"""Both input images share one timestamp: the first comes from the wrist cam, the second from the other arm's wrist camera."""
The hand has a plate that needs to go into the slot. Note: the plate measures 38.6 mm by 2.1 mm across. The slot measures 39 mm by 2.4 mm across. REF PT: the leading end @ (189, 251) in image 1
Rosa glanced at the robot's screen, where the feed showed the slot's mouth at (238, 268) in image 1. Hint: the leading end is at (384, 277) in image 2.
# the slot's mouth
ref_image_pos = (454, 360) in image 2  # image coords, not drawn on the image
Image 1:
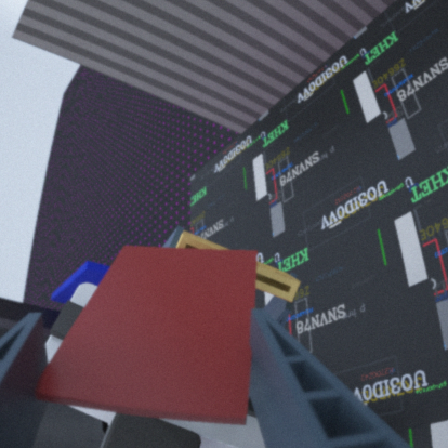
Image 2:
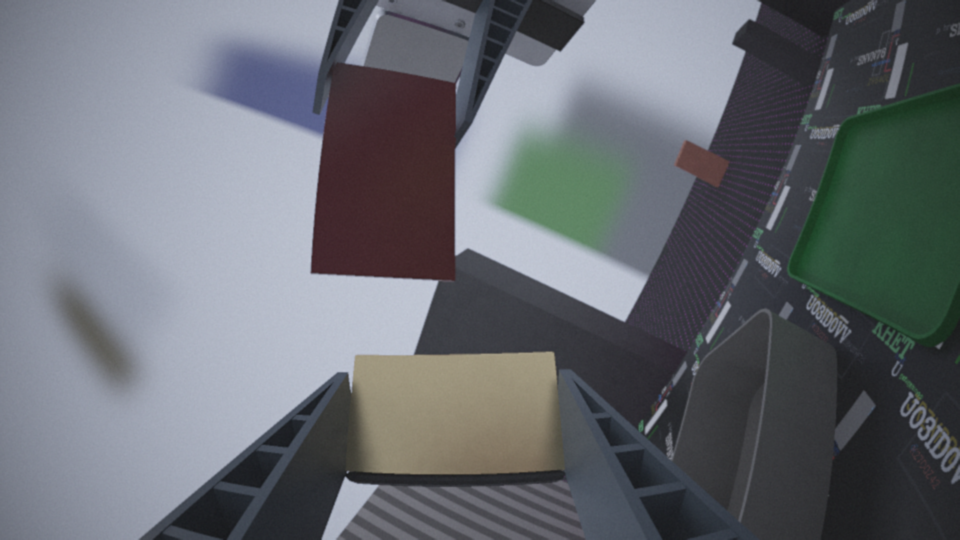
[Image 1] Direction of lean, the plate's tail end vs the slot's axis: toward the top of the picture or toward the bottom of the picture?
down

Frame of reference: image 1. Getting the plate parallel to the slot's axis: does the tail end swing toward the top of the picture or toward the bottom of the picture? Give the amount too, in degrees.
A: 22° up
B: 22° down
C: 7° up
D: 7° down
A

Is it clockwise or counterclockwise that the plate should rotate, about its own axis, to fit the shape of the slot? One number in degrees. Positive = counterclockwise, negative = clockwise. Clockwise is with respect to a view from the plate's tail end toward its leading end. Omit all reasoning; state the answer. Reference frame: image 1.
-23

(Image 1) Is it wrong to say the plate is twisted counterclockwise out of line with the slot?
No

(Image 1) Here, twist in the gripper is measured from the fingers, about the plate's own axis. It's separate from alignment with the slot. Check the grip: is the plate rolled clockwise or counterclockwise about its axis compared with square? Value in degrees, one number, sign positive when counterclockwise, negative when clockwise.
2

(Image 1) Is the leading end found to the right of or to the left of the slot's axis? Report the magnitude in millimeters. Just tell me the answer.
left, 16.4 mm

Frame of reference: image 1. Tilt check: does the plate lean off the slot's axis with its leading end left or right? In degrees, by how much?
right, 9°

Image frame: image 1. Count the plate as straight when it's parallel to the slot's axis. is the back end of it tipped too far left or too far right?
left

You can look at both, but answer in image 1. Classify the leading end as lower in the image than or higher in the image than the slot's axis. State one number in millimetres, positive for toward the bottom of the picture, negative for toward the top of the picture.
-7.8

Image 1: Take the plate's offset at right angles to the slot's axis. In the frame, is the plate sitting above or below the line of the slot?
Above

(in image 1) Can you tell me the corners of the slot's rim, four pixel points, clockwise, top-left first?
(186, 243), (291, 286), (288, 293), (183, 250)

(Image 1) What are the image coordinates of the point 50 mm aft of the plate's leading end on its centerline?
(149, 364)

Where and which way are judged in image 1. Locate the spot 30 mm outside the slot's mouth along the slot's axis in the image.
(249, 281)

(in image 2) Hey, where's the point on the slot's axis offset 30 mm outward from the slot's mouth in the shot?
(454, 252)

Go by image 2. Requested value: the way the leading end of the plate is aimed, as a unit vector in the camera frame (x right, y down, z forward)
[0.01, 0.99, -0.17]

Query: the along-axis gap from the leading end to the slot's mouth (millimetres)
23.1 mm

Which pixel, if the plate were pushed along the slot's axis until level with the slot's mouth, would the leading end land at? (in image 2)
(376, 361)

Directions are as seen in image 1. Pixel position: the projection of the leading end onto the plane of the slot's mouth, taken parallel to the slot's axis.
(189, 245)

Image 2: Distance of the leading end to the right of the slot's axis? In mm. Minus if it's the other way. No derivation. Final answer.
-17.9
